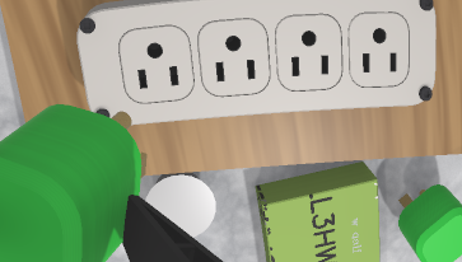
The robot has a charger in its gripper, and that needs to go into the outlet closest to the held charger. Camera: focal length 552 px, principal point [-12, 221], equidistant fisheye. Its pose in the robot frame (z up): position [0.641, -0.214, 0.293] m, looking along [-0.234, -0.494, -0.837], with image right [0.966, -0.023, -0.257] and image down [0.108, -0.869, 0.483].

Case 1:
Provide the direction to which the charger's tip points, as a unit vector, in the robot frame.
[0.42, 0.18, -0.89]
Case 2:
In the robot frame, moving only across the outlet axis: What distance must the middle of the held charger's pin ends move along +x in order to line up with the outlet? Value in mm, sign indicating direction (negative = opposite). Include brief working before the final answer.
Move right ≈ 10.5 mm, along [1.00, -0.02, 0.00]
Move toward the bottom of the picture ≈ -2.2 mm, along [-0.02, -1.00, 0.00]
x: 10.5 × 1.0 + -2.2 × -0.02 = 10.5 mm
Answer: +10.5
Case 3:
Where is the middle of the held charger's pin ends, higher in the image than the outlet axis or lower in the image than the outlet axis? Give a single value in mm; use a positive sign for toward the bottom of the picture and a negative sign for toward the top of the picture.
+2.2
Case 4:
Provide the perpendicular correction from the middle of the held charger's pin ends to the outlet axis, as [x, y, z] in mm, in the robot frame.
[10.5, 2.0, 0.0]
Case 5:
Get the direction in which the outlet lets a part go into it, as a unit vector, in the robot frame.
[0.00, 0.00, -1.00]
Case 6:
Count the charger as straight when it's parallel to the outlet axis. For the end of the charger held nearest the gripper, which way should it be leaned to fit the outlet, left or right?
right
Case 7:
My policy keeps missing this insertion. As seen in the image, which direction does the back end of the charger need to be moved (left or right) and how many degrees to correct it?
Right, 25 degrees
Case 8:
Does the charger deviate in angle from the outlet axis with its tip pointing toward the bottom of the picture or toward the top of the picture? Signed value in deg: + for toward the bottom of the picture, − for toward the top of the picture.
-11
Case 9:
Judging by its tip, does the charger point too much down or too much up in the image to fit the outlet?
up
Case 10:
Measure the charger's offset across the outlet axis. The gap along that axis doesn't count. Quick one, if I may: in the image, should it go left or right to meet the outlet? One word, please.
right
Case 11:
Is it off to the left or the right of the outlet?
left
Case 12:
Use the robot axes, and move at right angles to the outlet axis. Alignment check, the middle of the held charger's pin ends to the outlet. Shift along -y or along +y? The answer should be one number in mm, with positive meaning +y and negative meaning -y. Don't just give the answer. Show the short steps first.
Move right ≈ 10.5 mm, along [1.00, -0.02, 0.00]
Move toward the bottom of the picture ≈ -2.2 mm, along [-0.02, -1.00, 0.00]
y: 10.5 × -0.02 + -2.2 × -1.0 = 2.0 mm
Answer: +2.0
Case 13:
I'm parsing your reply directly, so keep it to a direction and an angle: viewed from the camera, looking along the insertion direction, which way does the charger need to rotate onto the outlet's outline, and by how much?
counterclockwise 12°
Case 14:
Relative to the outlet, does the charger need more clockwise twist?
No.
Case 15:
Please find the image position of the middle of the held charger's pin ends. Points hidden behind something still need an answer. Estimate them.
[123, 138]
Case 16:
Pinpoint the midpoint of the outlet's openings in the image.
[156, 65]
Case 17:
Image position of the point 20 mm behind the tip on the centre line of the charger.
[83, 176]
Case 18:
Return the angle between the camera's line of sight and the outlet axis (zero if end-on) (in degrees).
13
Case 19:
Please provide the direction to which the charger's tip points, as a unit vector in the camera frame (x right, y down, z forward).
[0.63, -0.54, 0.55]
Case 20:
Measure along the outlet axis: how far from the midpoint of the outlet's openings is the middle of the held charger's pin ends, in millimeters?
Can't tell exactly when looking along the axis: about 71 to 94 mm. A side view would help.
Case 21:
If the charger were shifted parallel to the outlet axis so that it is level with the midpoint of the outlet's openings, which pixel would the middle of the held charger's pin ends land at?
[130, 67]
